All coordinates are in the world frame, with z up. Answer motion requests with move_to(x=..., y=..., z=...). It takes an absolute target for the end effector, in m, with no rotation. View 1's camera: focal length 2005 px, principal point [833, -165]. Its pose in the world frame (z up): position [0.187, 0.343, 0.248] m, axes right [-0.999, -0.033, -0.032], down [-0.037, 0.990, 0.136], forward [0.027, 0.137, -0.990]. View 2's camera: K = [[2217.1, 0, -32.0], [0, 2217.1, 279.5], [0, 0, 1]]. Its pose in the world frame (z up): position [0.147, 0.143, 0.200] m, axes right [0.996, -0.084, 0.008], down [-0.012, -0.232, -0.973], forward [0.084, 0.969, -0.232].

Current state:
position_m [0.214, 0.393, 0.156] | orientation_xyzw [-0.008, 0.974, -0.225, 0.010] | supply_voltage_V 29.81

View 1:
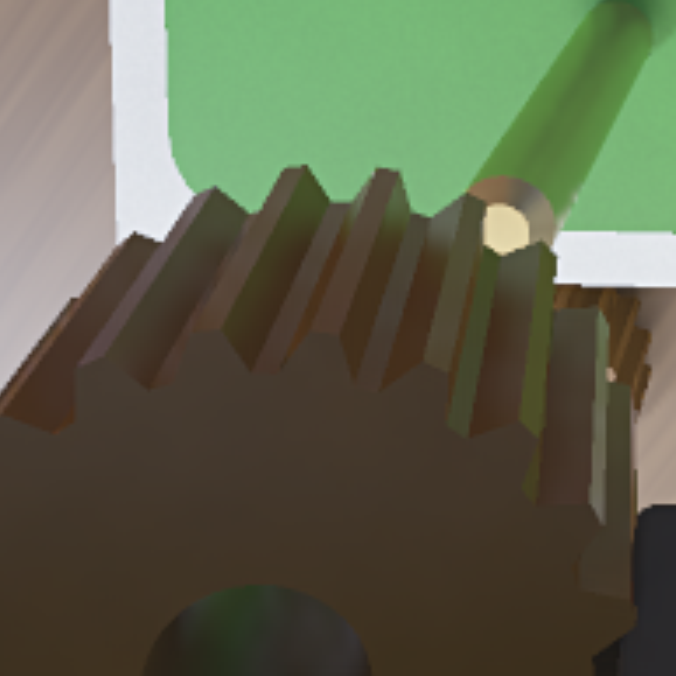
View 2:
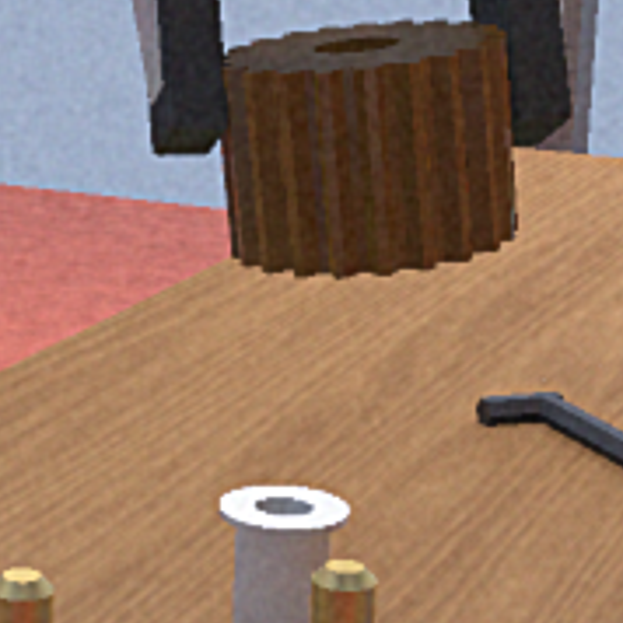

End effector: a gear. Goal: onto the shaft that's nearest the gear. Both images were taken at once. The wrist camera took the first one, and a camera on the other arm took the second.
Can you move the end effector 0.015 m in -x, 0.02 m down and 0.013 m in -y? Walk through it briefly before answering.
Now at [0.214, 0.393, 0.156]
Move by [-0.015, -0.013, -0.020]
x: 0.214 - 0.015 = 0.199
y: 0.393 - 0.013 = 0.380
z: 0.156 - 0.020 = 0.136
=> move_to(x=0.199, y=0.380, z=0.136)
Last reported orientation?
[-0.008, 0.974, -0.225, 0.010]
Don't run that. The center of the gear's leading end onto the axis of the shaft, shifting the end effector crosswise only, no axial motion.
move_to(x=0.213, y=0.394, z=0.156)
